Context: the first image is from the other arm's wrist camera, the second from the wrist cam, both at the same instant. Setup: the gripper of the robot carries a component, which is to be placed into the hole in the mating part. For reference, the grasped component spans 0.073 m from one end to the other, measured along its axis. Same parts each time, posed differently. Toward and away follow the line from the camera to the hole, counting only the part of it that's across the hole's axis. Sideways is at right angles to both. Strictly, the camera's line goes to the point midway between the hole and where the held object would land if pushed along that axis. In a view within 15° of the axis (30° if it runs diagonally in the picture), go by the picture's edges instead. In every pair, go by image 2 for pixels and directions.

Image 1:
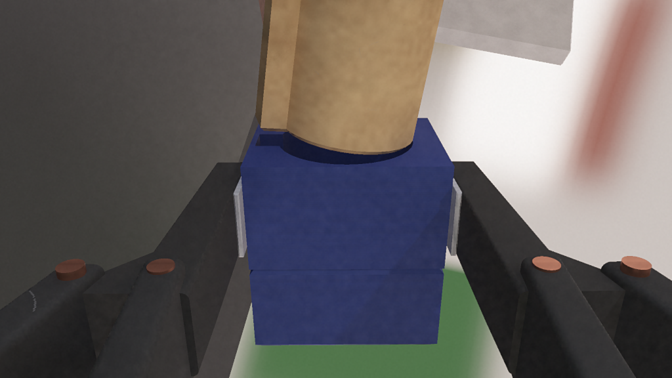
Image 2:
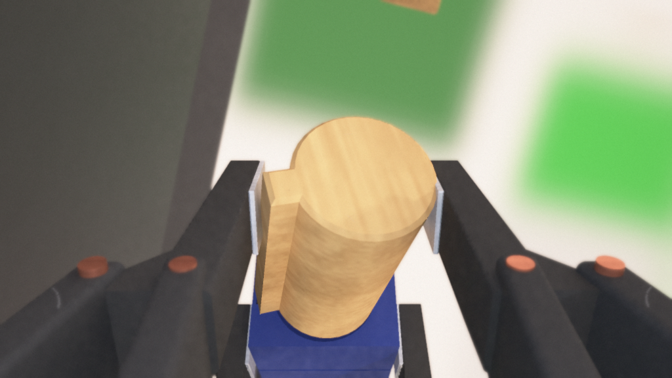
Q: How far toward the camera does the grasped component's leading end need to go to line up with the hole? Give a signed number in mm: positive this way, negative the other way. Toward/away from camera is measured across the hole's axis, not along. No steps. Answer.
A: 0
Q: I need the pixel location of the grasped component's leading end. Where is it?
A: [324, 288]
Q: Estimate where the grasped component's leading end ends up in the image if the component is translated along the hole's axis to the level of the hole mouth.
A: [324, 291]
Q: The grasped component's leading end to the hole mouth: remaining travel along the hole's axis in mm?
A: 3 mm

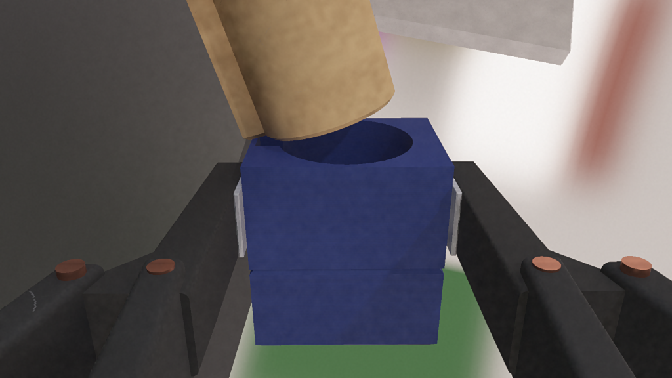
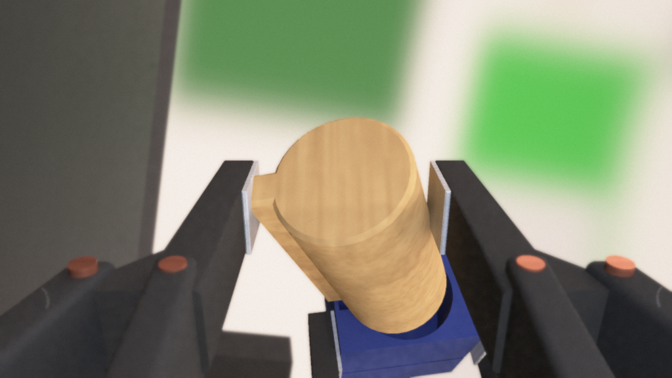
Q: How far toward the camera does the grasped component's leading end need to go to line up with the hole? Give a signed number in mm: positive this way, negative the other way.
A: -2
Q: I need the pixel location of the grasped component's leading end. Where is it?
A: [394, 283]
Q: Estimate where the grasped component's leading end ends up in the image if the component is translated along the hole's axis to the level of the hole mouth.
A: [391, 290]
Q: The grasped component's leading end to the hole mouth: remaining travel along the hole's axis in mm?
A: 7 mm

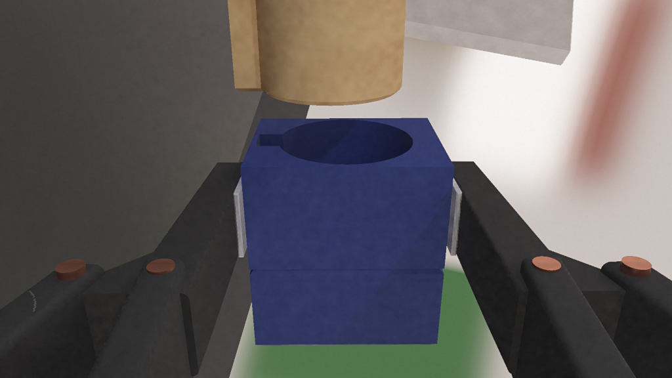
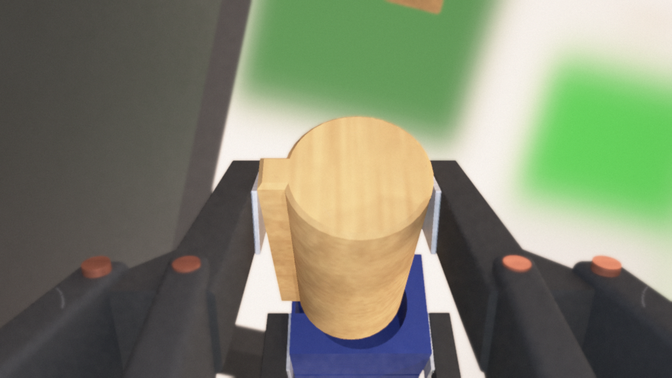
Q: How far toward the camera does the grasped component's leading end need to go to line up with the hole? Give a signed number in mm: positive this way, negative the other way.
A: -2
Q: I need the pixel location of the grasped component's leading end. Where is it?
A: [350, 289]
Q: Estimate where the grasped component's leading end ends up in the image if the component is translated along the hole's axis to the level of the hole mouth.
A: [349, 304]
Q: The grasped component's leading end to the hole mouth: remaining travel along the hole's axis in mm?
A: 15 mm

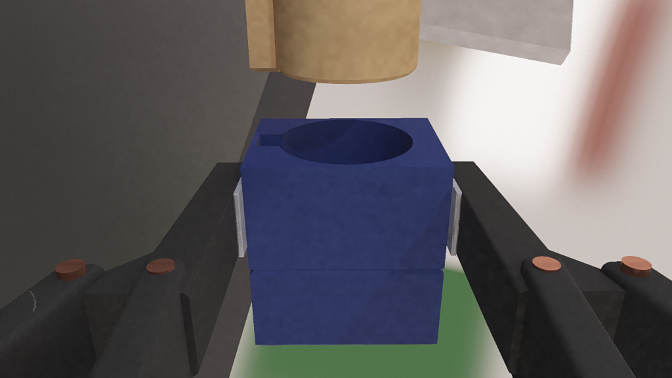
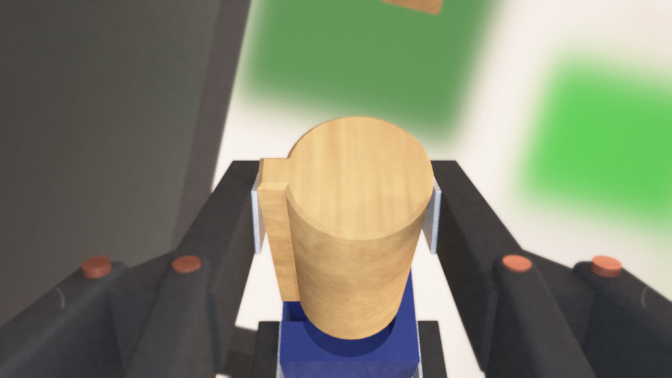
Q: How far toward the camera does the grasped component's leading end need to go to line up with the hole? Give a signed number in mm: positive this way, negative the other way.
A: 0
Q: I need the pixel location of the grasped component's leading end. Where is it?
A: [350, 289]
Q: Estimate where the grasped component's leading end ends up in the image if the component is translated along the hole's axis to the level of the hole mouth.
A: [348, 309]
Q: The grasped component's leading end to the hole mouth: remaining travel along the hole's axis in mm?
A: 19 mm
